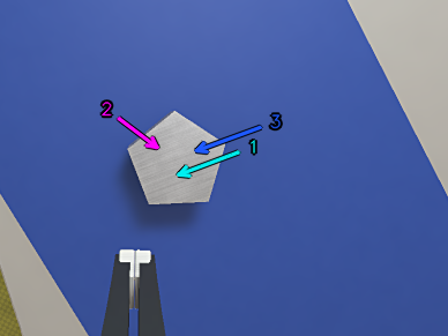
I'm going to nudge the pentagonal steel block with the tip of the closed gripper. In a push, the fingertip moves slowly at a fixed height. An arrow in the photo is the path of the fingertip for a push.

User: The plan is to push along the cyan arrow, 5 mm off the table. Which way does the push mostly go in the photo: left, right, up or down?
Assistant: left

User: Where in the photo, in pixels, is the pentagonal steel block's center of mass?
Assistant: (174, 159)

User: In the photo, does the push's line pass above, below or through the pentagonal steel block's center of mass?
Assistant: Below it

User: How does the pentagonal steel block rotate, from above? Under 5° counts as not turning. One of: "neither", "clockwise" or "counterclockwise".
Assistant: clockwise
